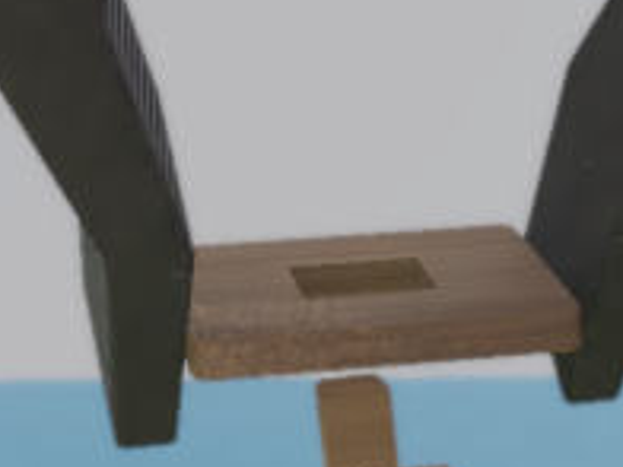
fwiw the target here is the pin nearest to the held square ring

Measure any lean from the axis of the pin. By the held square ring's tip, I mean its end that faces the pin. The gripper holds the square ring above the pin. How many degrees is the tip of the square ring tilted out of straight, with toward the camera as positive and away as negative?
-6°
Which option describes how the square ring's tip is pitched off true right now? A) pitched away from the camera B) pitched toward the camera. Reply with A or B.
A
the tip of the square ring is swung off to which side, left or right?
left
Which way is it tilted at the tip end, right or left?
left
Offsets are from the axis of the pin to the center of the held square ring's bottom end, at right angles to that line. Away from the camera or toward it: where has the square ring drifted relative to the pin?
Toward it
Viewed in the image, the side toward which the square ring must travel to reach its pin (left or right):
Left
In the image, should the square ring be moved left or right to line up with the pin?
Left
